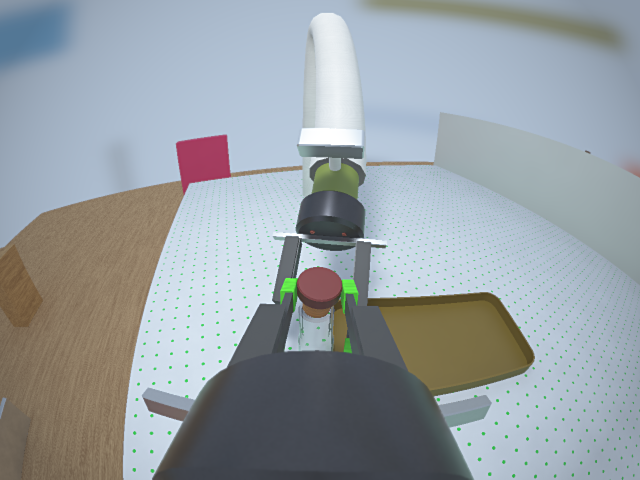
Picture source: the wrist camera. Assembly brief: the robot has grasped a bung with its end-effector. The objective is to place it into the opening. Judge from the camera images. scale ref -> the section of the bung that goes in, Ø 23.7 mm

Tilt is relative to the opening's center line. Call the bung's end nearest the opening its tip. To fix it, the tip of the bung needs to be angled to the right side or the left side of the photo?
It needs to be angled to the right side.
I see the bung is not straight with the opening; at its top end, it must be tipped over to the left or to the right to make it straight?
It must be tipped to the left.
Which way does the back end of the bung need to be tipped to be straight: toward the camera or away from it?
The back end needs to be tipped away from the camera.
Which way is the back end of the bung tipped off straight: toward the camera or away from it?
The back end is tipped toward the camera.
